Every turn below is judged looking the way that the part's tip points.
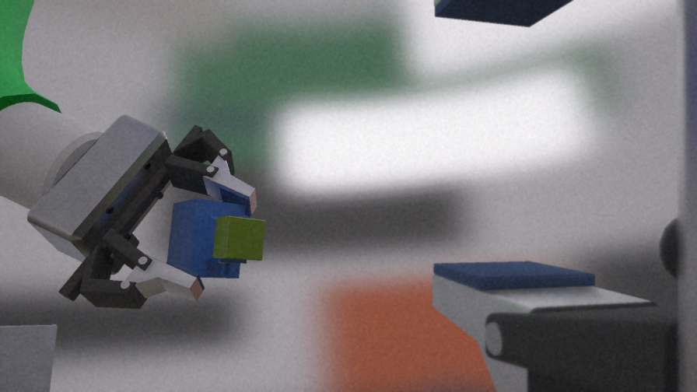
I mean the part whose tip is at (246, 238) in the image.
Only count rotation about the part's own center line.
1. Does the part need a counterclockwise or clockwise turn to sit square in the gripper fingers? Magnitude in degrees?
Counterclockwise, 31°
